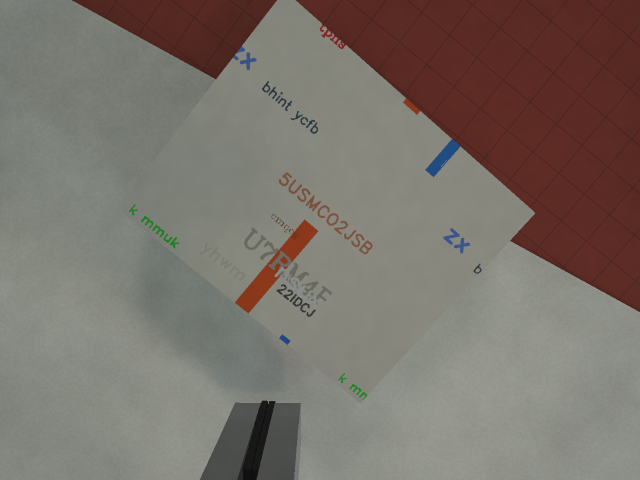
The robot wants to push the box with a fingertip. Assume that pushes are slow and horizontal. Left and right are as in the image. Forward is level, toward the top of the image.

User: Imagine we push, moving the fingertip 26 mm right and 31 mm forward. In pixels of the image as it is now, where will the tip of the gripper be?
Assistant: (366, 307)

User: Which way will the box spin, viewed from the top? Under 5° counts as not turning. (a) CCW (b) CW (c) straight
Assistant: a
